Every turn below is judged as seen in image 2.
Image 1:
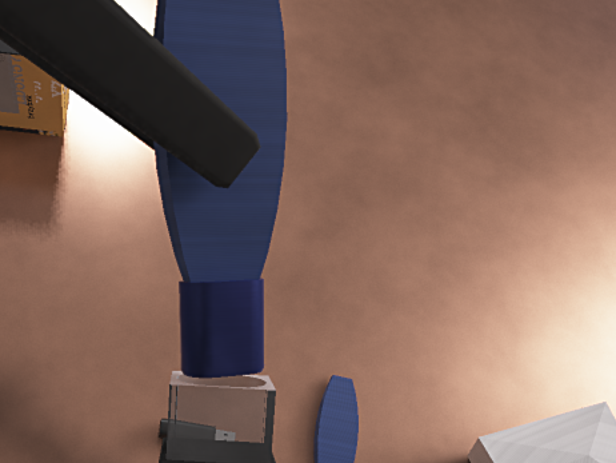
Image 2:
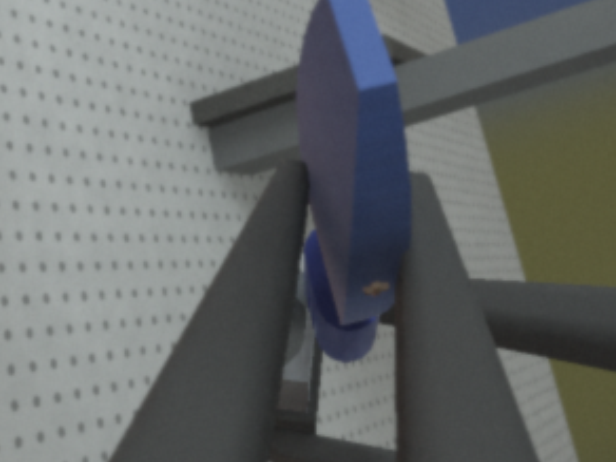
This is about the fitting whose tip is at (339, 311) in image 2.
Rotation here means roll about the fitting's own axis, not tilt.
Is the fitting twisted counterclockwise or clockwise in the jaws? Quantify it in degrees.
20 deg counterclockwise

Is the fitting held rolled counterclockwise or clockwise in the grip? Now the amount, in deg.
20 deg counterclockwise
